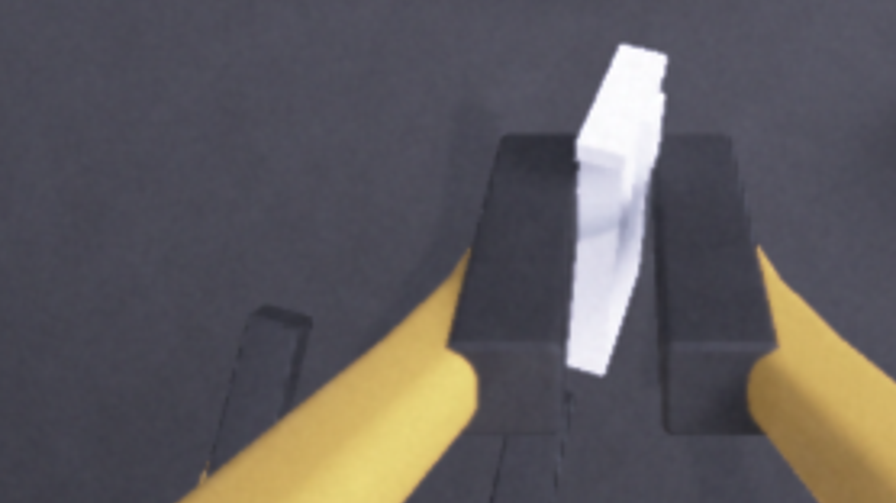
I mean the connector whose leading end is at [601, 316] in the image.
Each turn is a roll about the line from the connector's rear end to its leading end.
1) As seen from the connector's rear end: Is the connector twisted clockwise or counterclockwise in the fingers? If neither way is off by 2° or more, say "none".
clockwise
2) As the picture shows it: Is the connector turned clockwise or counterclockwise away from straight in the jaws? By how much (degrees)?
14.8° clockwise
